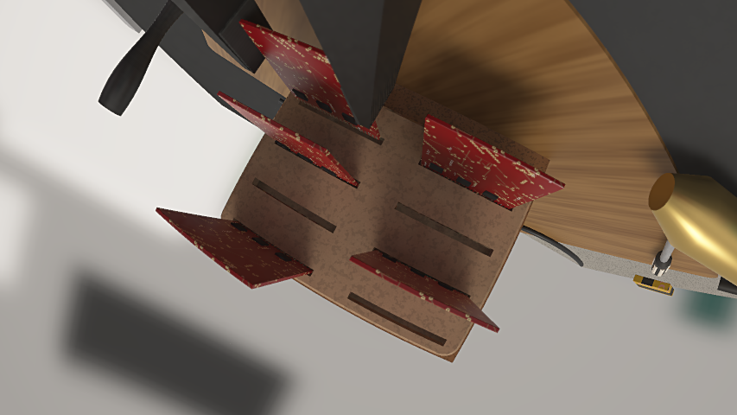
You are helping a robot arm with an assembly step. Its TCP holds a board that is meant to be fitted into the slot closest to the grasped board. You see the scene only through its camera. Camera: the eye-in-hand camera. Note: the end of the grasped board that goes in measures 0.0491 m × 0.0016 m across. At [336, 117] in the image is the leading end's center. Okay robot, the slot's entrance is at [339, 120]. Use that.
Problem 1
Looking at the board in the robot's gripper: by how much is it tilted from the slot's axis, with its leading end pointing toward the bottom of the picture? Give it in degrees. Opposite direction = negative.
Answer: 0
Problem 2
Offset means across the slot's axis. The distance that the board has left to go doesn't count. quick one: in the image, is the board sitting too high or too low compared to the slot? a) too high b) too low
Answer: b
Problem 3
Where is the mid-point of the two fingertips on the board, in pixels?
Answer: [313, 77]
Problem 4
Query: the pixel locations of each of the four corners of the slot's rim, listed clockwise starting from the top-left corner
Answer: [301, 98], [384, 139], [380, 145], [298, 104]
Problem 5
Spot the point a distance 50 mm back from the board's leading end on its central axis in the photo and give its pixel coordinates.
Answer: [307, 67]
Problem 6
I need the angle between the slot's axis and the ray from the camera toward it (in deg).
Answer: 24 degrees
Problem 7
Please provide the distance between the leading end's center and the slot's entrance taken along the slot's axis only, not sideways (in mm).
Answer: 7.3 mm
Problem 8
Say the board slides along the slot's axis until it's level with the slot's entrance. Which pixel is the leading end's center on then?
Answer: [339, 122]
